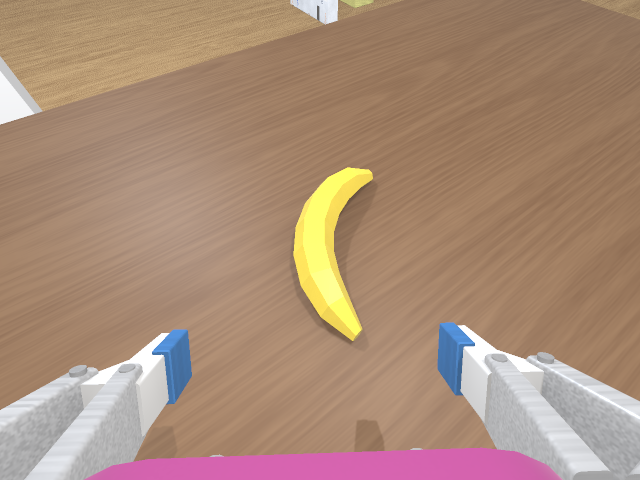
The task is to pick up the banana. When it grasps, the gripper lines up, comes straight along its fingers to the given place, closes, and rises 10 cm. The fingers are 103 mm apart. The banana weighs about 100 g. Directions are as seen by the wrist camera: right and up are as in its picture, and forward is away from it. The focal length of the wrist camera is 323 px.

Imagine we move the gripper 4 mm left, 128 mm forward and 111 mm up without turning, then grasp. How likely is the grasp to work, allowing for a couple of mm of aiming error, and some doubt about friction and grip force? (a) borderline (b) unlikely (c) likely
b

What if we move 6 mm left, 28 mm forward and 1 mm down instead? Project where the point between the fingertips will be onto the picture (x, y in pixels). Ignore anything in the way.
[304, 333]

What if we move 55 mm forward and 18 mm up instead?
[316, 287]

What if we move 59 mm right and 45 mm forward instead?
[422, 322]

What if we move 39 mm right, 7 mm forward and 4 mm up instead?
[404, 334]
